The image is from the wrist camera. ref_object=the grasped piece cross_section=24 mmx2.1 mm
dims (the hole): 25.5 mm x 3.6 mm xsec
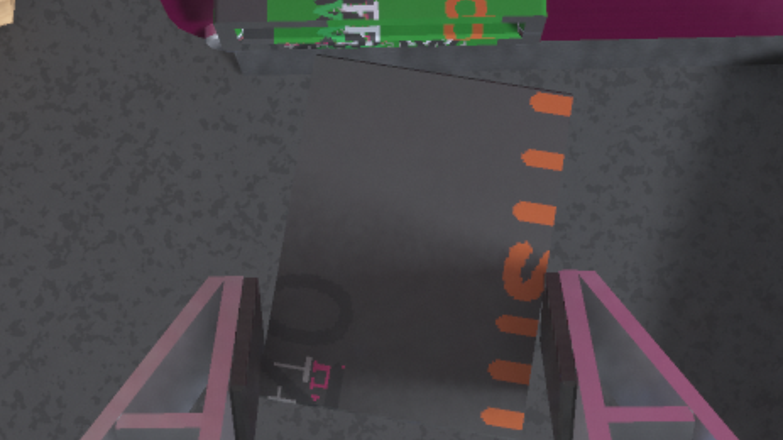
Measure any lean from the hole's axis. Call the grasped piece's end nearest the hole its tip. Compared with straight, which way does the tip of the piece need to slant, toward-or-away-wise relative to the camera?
Away from the camera
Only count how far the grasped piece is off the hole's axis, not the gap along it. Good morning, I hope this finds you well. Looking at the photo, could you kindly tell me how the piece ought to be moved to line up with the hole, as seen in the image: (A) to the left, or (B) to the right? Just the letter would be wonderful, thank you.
A
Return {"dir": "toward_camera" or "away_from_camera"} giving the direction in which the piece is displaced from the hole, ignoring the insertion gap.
{"dir": "away_from_camera"}
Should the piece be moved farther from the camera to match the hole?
No
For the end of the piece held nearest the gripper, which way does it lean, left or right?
left
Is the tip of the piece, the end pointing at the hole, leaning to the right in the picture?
Yes
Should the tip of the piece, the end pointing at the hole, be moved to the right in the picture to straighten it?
No
